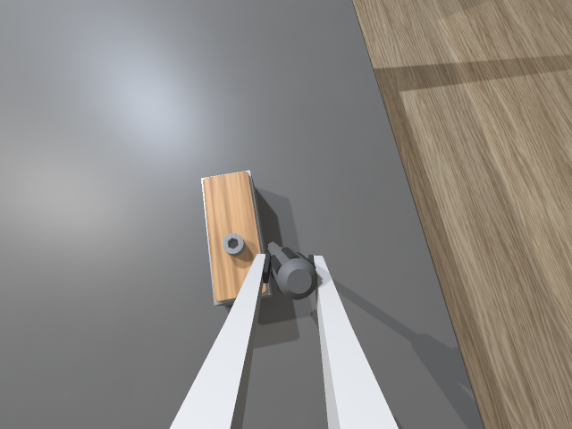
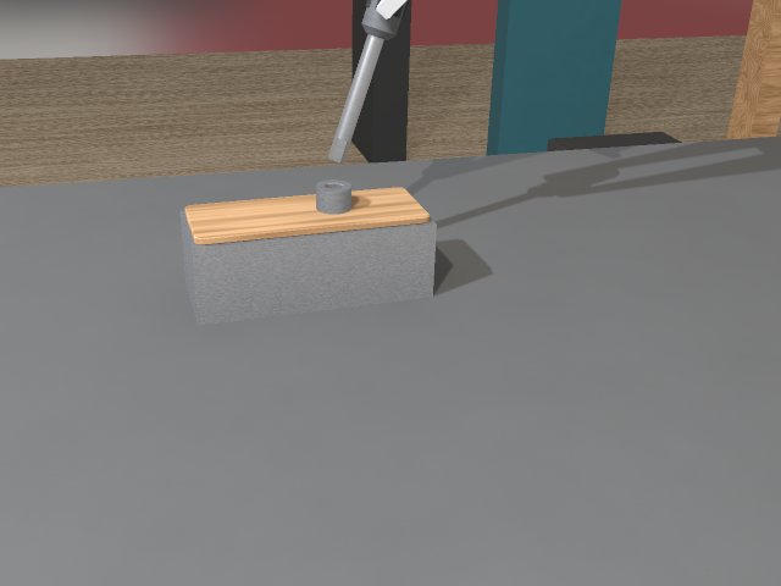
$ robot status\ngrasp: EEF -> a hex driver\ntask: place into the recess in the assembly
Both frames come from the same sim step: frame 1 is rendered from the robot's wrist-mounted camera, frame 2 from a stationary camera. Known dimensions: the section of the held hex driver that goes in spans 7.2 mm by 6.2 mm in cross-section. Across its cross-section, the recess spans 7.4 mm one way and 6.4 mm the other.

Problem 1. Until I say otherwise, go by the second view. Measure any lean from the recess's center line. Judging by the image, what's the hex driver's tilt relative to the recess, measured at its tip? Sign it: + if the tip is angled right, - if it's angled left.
-18.2°
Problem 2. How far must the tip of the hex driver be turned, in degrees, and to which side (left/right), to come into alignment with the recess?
18.2 degrees, right
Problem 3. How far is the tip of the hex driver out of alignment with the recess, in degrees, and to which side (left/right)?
18.2 degrees, left
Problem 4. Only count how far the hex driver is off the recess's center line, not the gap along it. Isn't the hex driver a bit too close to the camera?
No
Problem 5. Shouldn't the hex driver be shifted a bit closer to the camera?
Yes
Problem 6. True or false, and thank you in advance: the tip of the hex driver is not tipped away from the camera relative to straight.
True
